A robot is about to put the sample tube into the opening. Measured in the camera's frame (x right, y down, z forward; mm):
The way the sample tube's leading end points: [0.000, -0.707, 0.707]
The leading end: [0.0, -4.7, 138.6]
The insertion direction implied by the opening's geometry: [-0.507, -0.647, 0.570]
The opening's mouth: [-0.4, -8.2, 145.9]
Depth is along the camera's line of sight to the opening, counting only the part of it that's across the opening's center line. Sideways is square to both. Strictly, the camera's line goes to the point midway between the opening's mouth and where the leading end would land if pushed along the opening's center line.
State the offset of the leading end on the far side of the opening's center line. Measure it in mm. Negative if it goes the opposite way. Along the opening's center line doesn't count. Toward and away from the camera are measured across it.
-4.3
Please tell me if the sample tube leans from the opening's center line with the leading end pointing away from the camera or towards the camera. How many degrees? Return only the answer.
away, 18°
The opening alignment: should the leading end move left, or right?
right
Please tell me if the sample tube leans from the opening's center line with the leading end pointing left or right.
right
